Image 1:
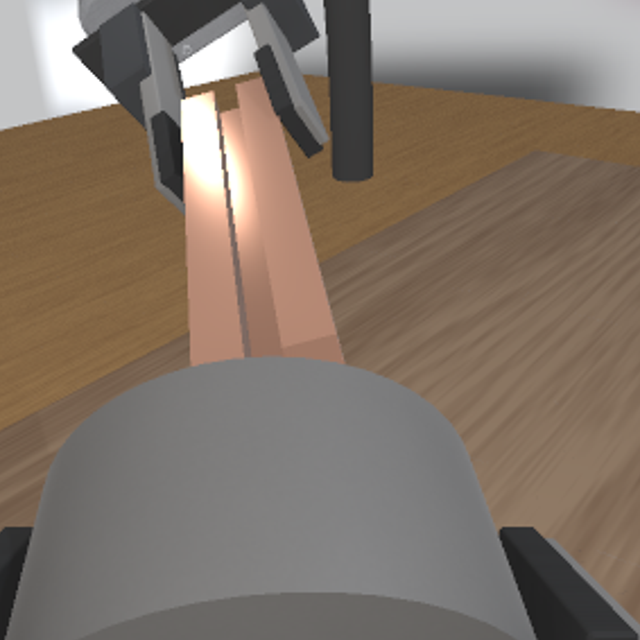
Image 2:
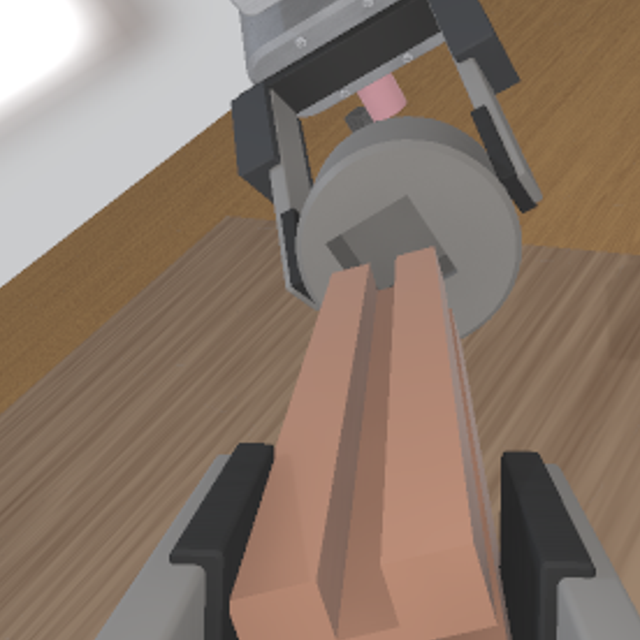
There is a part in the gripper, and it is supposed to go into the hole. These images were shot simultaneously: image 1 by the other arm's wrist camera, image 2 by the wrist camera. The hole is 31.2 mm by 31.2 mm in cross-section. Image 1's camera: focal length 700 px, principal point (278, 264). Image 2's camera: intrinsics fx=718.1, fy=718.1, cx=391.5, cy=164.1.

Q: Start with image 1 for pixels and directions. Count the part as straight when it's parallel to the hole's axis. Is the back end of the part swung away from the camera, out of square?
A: No

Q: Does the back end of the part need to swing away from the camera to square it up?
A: Yes

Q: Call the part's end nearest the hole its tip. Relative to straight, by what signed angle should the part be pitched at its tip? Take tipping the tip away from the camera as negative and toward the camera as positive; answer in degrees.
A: +5°

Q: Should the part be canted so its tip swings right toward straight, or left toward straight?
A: Left

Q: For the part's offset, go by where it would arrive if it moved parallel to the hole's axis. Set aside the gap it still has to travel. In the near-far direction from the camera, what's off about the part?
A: It's too far from the camera.

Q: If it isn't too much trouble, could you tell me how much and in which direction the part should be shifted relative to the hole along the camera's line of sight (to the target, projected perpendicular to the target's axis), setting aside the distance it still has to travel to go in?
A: 4 mm toward the camera

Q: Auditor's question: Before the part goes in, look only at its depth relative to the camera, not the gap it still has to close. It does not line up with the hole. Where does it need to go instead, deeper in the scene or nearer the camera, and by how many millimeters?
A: Nearer the camera, 4 mm
